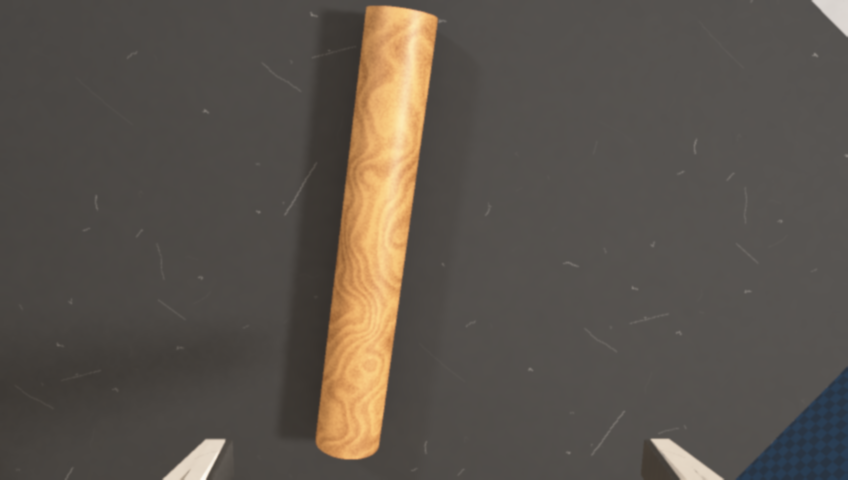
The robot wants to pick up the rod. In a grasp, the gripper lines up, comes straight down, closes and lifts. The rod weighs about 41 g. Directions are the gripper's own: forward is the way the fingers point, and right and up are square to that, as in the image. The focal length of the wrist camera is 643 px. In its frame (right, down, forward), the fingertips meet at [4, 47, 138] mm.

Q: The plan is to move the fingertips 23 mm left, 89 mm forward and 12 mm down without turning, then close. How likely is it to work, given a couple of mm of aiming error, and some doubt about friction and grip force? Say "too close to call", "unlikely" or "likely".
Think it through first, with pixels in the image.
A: Open fingertips: [233, 353] and [483, 354]
Their height above the table: 20 mm
Way in: clear.
The fingers overlap it by 4 mm from their tips.
They meet a corner or a slope.
That's too steep for friction to hold.
Answer: unlikely
